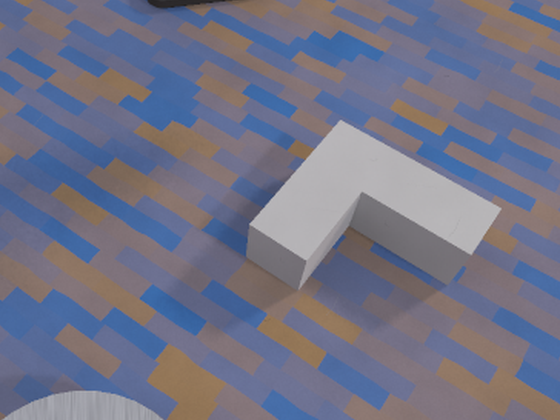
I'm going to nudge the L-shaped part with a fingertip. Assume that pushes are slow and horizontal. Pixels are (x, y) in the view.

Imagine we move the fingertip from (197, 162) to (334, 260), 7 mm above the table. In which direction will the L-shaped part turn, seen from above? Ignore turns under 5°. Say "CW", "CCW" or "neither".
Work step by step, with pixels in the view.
In the view, it goes mostly right.
The center of mass is at (361, 209). Projected to the push's height, it's at (358, 217).
The push's line passes below the center of mass.
Pushing right, below the center of mass, turns it counterclockwise.
Answer: CCW
